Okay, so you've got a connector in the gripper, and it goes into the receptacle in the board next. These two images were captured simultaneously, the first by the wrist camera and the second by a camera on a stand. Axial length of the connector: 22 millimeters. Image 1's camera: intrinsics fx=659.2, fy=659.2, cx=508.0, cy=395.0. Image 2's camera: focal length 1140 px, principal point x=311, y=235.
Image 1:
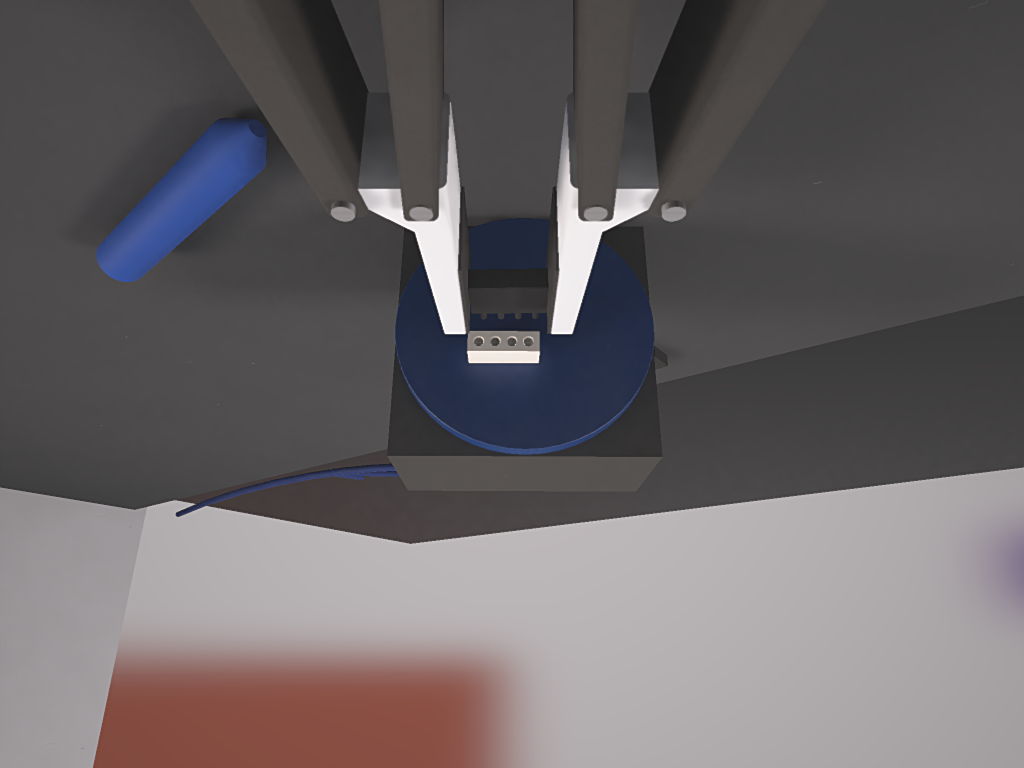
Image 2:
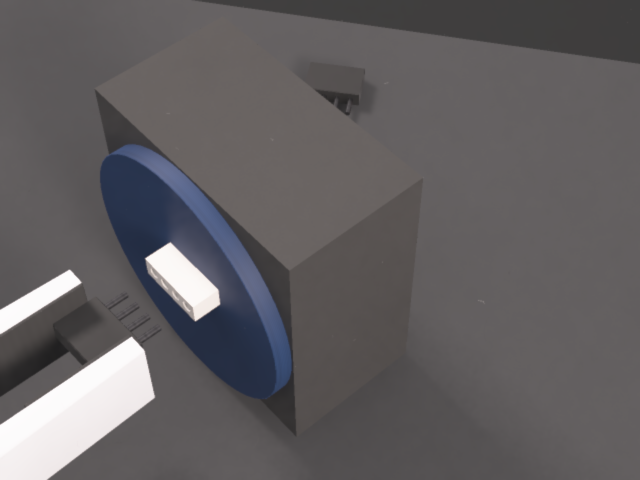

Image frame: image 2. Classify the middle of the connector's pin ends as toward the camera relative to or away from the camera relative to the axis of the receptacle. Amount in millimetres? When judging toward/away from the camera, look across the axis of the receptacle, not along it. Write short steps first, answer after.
Image 2: leading end at x=142, y=310, receptacle at x=170, y=289
Image 1: leading end at x=509, y=316, receptacle at x=503, y=341
Let g be the gap along the axis, d the offset away from image 2's camera, and s the offset downward in image 2
s ≈ 0.6 mm
In image 2 it looks 9.5 mm out along the axis: 0.96 g + 0.28 d = 9.5
In image 1 it looks 7.4 mm out along the axis: 0.44 g + 0.74 d + 0.5 s = 7.4
Solving: g = 8.6 mm, d = 4.5 mm
Answer: Away, 4.5 mm

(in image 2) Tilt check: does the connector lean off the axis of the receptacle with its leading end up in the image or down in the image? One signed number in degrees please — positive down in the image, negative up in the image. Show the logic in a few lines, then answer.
Leading end at x=142, y=310
20 mm back along its center line: x=83, y=350
If it were straight, that would be at x=82, y=350
The difference has a component of 0.1 px up in the image
At about 3.68 px/mm, that's 0.1 / 3.68 = 0.0 mm
Its tail end leans asin(0.0 / 20) = 0° that way
Answer: 0

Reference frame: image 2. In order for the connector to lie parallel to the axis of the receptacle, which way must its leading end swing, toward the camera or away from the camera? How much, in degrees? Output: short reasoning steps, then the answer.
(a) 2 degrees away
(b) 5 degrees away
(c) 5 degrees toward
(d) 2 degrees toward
If it were straight, the connector would be seen about 75° from end-on
It's seen about 73° from end-on
Its tail end leans 75 - 73 = 2° toward the camera, so its leading end points away from the camera
Answer: d

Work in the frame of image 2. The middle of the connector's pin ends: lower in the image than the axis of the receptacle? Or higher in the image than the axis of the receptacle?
Lower

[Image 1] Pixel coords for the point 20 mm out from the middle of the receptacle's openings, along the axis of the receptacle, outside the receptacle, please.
x=503, y=309

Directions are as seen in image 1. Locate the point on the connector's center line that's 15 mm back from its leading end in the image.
x=508, y=291

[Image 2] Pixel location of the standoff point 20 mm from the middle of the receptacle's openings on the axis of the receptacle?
x=110, y=329

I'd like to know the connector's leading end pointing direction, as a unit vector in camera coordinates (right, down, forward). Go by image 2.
[0.74, -0.51, 0.44]

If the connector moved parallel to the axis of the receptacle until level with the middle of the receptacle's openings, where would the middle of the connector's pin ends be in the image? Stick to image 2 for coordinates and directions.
x=167, y=294

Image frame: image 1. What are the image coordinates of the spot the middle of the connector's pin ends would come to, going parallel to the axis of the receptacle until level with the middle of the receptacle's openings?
x=509, y=329
